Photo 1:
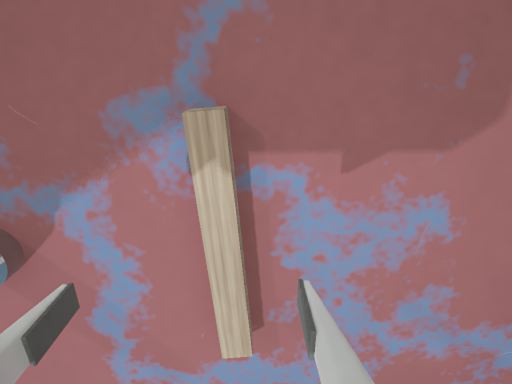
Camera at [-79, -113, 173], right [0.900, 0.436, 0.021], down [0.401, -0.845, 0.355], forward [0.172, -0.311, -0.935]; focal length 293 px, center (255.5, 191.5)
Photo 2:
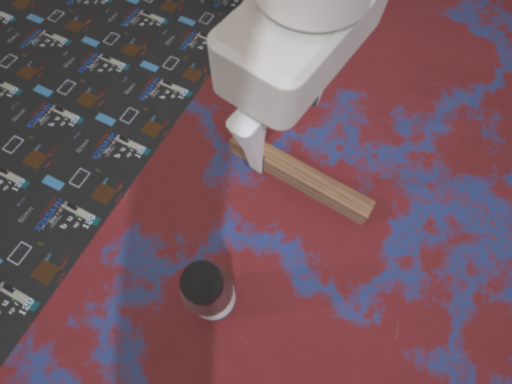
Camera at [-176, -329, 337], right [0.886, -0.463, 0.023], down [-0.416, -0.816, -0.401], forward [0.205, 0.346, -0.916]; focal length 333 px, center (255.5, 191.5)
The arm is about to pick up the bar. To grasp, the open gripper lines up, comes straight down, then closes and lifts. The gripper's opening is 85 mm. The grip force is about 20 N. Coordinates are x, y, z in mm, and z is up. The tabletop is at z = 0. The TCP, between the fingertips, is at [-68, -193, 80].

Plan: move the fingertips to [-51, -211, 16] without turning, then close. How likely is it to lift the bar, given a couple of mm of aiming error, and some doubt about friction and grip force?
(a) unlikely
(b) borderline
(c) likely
c

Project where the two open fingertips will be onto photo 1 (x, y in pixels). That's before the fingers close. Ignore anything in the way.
[153, 254] and [291, 252]

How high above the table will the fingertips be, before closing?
16 mm

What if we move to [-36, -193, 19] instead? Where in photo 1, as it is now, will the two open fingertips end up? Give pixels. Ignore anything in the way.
[186, 243] and [328, 241]

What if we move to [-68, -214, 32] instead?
[115, 263] and [267, 261]

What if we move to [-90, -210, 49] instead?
[58, 261] and [232, 258]

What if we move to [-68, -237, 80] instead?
[52, 369] and [249, 365]
